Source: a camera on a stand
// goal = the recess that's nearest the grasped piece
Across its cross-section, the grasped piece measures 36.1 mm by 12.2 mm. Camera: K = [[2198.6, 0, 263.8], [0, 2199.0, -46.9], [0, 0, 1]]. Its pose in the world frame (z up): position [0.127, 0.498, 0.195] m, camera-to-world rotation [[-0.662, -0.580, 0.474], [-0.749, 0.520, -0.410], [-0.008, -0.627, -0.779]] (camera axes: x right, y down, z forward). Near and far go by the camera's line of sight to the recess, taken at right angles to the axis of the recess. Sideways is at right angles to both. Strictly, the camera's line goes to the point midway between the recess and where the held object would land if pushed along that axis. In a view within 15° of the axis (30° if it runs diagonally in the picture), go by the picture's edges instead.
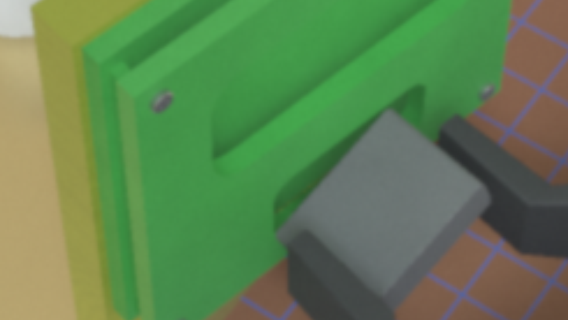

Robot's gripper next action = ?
Tilt the grasped piece's back end 2° down in the image, pivoting on its leading end. Twist it 21° clockwise, as seen from its back end. Move the grasped piece 4.8 mm up in the image. Then slide it straight in.
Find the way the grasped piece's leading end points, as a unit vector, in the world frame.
[1.00, 0.04, 0.00]
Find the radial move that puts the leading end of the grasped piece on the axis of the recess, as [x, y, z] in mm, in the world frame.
[0.0, -5.2, 0.2]
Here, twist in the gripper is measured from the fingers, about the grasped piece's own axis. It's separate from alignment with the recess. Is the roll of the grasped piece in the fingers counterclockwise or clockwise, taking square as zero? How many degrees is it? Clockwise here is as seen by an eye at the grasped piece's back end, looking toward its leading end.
Counterclockwise, 21°
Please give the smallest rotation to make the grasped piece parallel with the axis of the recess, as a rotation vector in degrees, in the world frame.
[0, 0, -2]
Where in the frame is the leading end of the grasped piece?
(338, 179)
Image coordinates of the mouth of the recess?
(350, 158)
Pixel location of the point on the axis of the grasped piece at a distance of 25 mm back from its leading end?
(425, 253)
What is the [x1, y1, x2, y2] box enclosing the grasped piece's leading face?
[272, 105, 402, 251]
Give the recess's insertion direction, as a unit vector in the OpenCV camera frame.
[-0.66, -0.58, 0.47]
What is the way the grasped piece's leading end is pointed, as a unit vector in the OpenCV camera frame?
[-0.69, -0.56, 0.46]
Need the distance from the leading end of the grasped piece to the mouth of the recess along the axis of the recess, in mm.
2.1 mm
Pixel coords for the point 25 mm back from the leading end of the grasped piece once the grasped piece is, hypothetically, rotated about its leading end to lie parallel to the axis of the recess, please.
(421, 256)
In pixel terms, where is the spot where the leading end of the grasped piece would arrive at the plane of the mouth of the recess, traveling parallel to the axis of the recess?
(331, 172)
